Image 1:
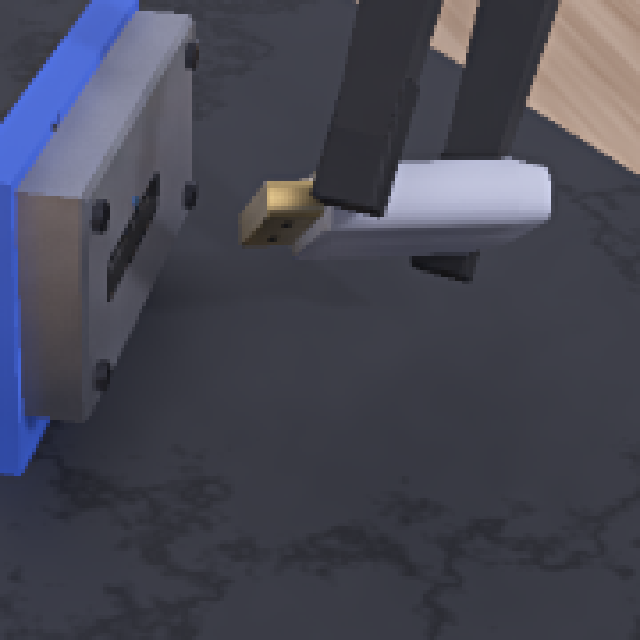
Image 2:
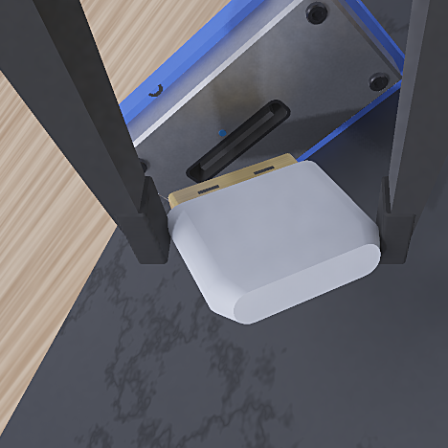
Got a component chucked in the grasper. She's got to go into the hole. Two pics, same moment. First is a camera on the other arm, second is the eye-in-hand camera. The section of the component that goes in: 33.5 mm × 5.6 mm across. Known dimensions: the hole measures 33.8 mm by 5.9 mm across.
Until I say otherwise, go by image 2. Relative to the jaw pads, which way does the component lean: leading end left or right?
Left

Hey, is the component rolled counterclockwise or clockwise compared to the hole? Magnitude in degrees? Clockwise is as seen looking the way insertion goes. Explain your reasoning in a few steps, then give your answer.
Across its leading end, its midline runs from [169, 203] to [292, 160]
Matched to the hole, that would run from [190, 229] to [275, 130]
So it's rolled about 36° clockwise
Answer: Clockwise, 36°

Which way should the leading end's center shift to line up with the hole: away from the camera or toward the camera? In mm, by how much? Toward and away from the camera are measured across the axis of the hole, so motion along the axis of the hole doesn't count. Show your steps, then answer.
Image 2: leading end at [232, 181], hole at [237, 143]
Image 1: leading end at [252, 215], hole at [134, 233]
Let g be the gap along the axis, d the offset away from image 2's camera, and s the offset to the right in image 2
s ≈ -3.2 mm
In image 2 it looks 9.0 mm out along the axis: 0.65 g + 0.76 d + 0.01 s = 9.0
In image 1 it looks 18.3 mm out along the axis: 0.98 g - 0.02 d + 0.21 s = 18.3
Solving: g = 19.3 mm, d = -4.6 mm
Answer: Away, 4.6 mm

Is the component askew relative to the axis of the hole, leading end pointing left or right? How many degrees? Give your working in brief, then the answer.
Leading end at [232, 181]
30 mm back along its center line: [281, 245]
If it were straight, that would be at [250, 272]
The difference has a component of 35.4 px right
At about 4.51 px/mm, that's 35.4 / 4.51 = 7.8 mm
Its tail end leans asin(7.8 / 30) = 15° that way, so its leading end points left
Answer: Left, 15°

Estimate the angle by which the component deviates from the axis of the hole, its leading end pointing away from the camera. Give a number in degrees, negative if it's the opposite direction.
10

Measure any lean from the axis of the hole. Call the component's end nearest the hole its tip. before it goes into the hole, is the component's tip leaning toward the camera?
no

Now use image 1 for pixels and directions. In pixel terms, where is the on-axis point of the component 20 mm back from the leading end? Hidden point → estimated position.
[376, 212]

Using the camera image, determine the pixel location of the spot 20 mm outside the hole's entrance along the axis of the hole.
[255, 247]

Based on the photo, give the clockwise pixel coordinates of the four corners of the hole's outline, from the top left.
[157, 172], [157, 203], [108, 300], [107, 266]

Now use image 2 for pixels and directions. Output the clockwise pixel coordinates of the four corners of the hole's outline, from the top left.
[186, 172], [275, 100], [289, 112], [202, 182]

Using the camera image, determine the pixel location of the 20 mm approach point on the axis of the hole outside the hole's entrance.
[247, 193]

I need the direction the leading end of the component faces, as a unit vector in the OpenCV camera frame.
[-0.46, -0.56, 0.69]

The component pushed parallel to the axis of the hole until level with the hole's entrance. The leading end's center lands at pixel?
[223, 132]

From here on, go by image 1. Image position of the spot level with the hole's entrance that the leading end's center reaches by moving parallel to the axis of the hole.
[133, 202]

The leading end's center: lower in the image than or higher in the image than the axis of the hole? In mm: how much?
Higher, 4.9 mm
